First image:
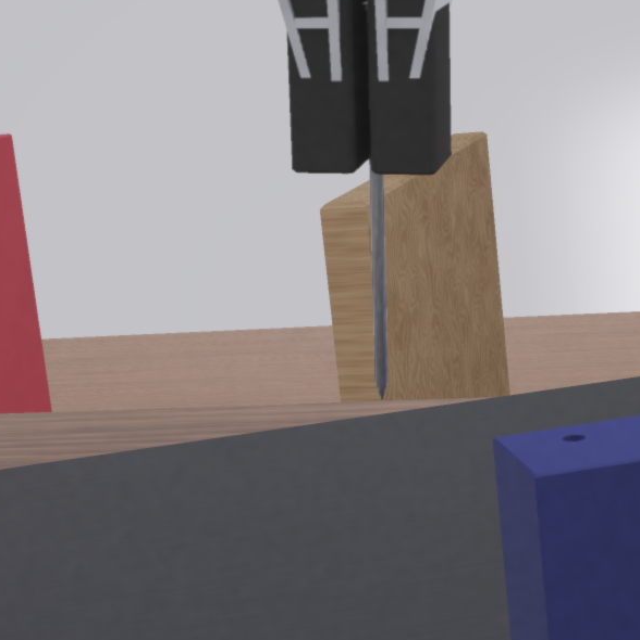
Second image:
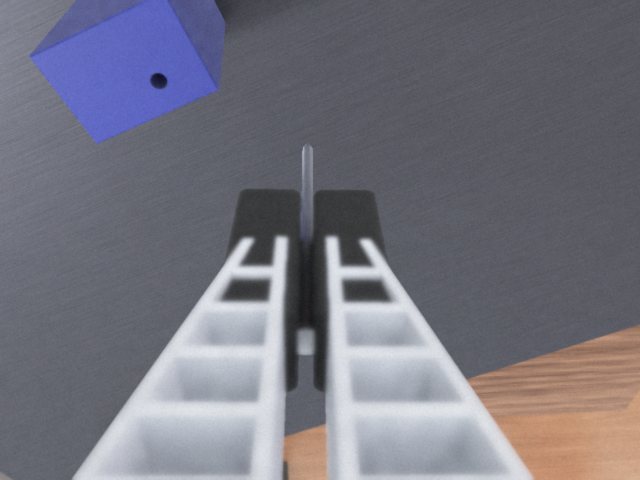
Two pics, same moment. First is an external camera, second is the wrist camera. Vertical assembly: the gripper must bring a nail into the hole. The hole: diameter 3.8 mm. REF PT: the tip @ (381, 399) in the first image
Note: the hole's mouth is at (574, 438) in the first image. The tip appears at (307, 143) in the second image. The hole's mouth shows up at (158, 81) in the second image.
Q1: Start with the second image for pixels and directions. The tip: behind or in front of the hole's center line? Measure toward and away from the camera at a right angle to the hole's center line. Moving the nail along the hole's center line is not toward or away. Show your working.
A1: The second image: tip at (307, 143), hole at (158, 81)
The first image: tip at (381, 399), hole at (574, 438)
Let g be the gap along the axis, d the offset away from the second image's camera, and s the offset to the right in the second image
s ≈ 34.5 mm
In the second image it looks 1.5 mm out along the axis: 0.41 g + 0.86 d - 0.29 s = 1.5
In the first image it looks 8.8 mm out along the axis: 0.96 g + 0.27 d + 0.06 s = 8.8
Solving: g = 3.8 mm, d = 11.6 mm
Final answer: Behind
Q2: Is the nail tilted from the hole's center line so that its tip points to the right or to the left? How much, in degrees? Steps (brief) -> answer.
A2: Tip at (307, 143)
50 mm back along its center line: (306, 272)
If it were straight, that would be at (333, 286)
The difference has a component of 29.1 px to the left
At about 5.89 px/mm, that's 29.1 / 5.89 = 4.9 mm
Its back end leans asin(4.9 / 50) = 6° that way, so its tip points to the right
Final answer: Right, 6°
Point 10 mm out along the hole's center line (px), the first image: (568, 375)
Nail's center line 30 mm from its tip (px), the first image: (377, 224)
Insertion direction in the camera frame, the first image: [0.10, 0.97, 0.21]
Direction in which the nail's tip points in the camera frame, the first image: [0.03, 0.96, 0.29]
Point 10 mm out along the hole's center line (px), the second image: (153, 100)
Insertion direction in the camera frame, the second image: [-0.11, -0.62, 0.78]
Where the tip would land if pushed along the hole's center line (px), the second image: (306, 135)
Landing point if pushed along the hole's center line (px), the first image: (384, 422)
